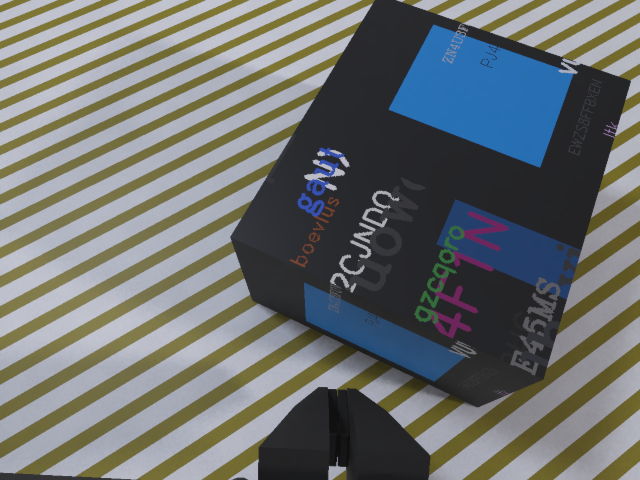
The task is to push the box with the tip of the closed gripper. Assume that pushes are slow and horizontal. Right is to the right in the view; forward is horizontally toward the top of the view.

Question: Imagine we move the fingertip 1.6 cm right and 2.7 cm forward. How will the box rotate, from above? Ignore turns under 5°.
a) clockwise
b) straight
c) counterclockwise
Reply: b

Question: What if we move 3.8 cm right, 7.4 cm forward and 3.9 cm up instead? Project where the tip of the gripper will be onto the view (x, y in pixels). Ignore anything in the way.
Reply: [485, 87]

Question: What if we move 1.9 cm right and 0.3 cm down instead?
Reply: [404, 404]

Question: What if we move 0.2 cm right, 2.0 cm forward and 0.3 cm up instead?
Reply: [344, 325]

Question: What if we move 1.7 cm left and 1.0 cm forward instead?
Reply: [273, 366]
